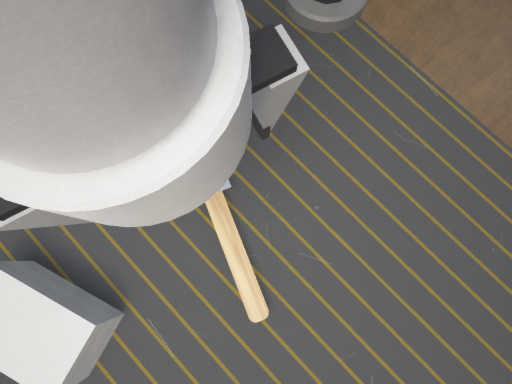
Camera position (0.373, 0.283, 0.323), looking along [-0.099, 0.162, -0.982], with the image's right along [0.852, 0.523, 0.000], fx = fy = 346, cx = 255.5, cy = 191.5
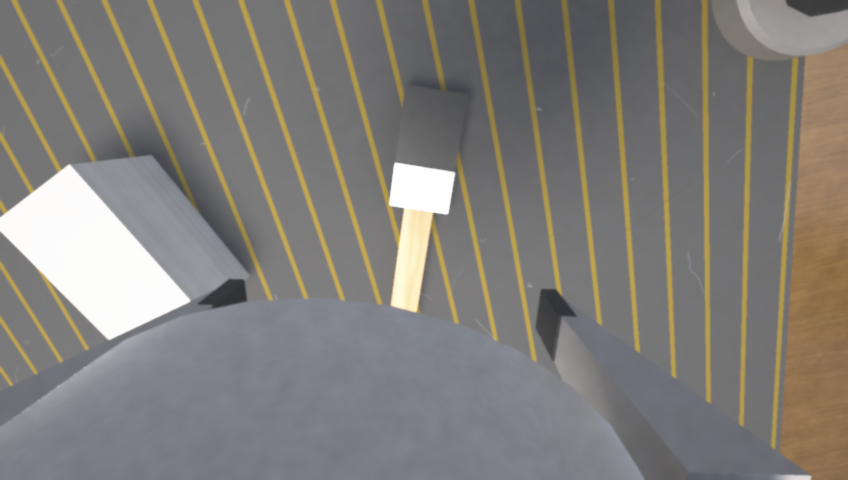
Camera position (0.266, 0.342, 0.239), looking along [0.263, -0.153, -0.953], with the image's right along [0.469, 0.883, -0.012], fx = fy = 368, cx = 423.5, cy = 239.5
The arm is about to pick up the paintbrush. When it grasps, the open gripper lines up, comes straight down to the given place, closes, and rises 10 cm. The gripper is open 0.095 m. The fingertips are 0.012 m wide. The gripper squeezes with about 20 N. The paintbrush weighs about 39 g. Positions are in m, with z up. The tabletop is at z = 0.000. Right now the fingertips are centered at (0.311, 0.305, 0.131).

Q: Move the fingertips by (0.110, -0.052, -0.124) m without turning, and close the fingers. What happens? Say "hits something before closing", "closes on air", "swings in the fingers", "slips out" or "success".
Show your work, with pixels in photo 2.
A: Open fingertips: (357, 370) and (483, 374)
Their height above the table: 0.007 m
Way in: clear.
Between the pads: nothing. They close 0.003 m to the side of it.
Answer: closes on air

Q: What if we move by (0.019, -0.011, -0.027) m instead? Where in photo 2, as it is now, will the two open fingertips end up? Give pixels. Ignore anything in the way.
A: (283, 317) and (511, 324)

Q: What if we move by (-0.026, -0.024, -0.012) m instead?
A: (165, 253) and (435, 262)
